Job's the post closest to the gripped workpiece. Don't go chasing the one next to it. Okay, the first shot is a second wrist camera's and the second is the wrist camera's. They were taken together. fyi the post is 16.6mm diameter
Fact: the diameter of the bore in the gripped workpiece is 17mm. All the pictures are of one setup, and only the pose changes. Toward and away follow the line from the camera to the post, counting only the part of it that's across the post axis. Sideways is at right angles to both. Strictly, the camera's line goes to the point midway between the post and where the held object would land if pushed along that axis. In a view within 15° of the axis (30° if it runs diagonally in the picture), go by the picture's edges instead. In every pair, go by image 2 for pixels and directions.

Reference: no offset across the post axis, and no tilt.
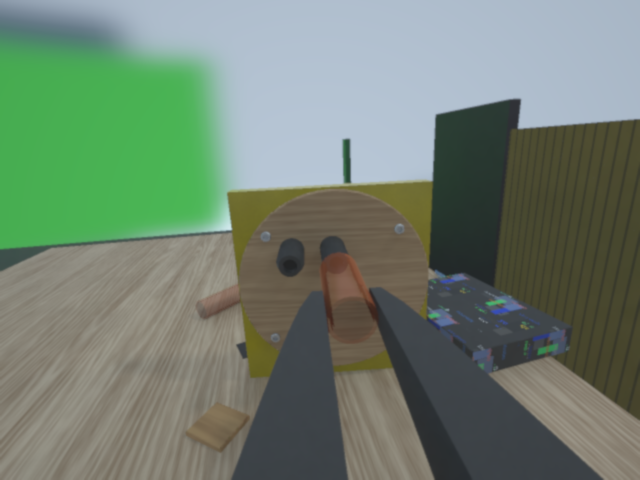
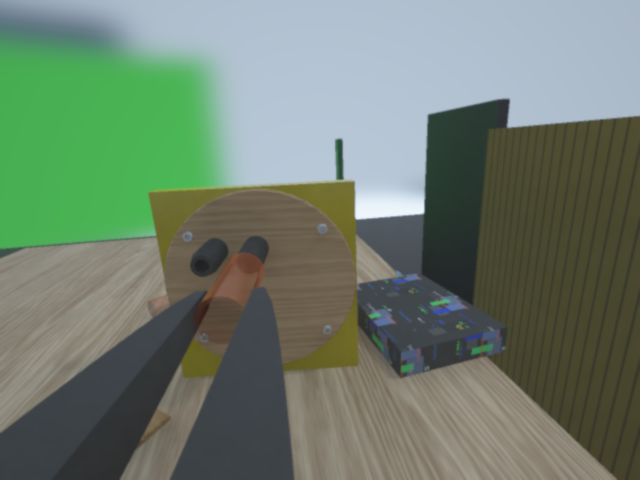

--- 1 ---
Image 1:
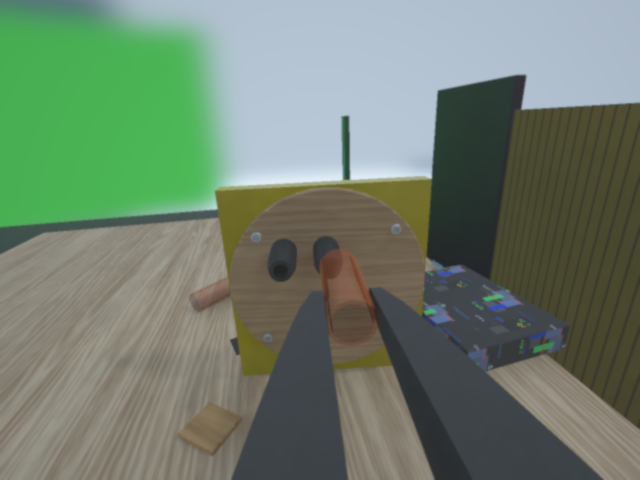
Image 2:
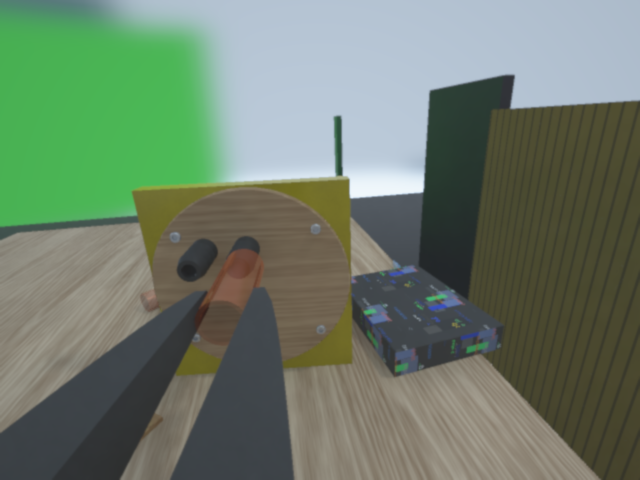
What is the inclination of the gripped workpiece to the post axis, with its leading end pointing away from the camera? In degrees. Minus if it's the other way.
0

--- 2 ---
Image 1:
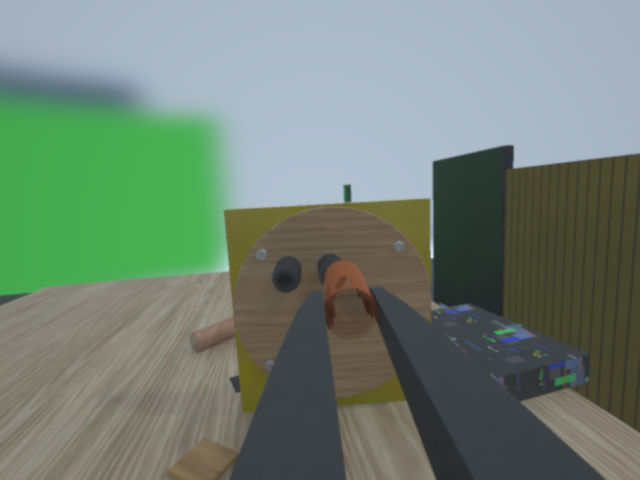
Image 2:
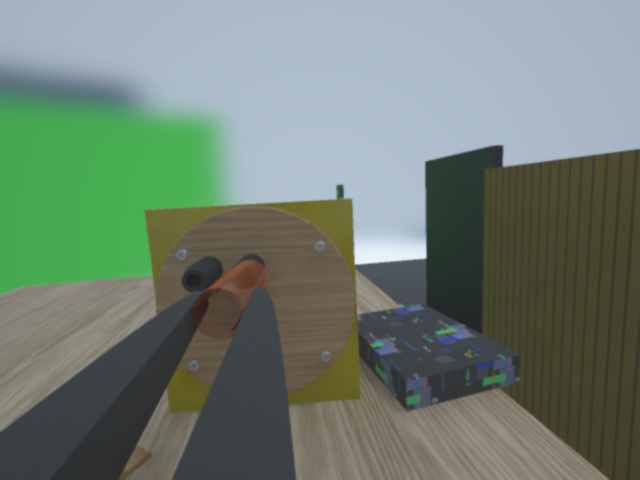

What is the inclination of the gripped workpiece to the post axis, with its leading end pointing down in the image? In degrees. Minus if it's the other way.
0

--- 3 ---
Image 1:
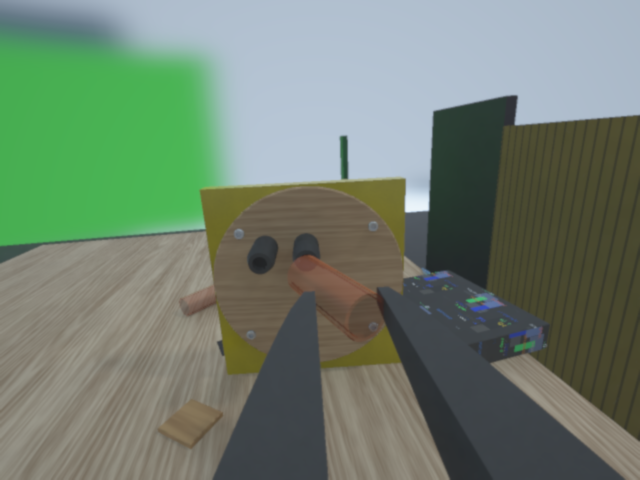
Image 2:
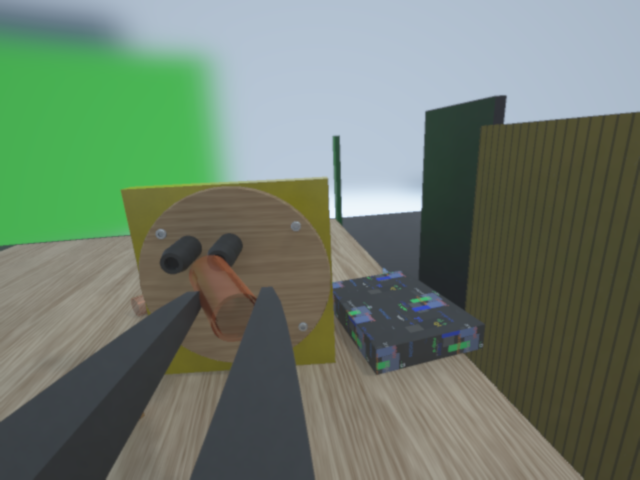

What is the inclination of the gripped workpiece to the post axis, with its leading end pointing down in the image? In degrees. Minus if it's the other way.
1

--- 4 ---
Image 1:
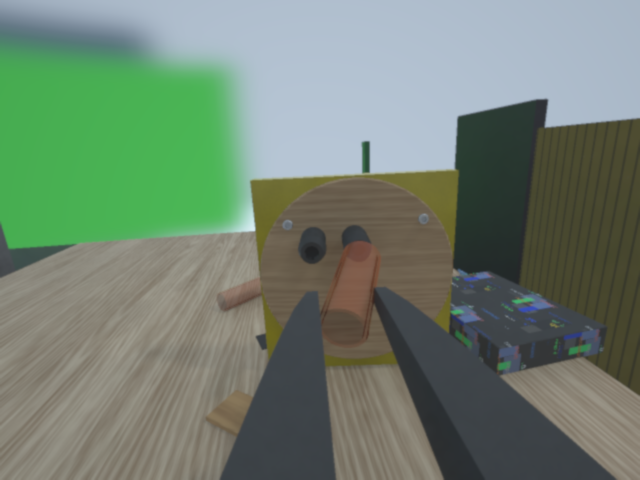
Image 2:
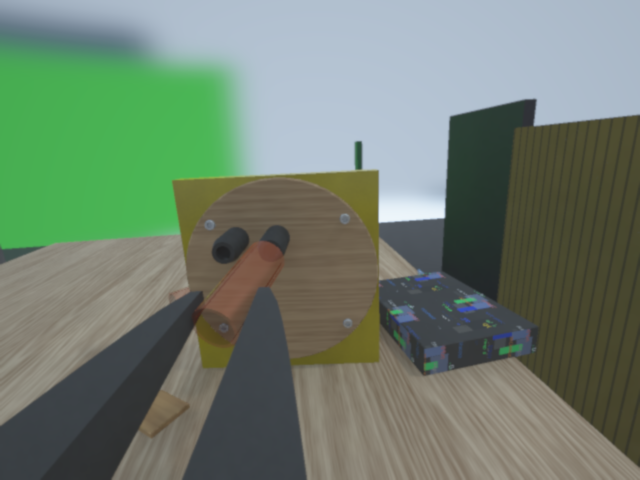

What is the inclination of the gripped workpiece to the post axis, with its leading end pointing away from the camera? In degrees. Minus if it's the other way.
-19
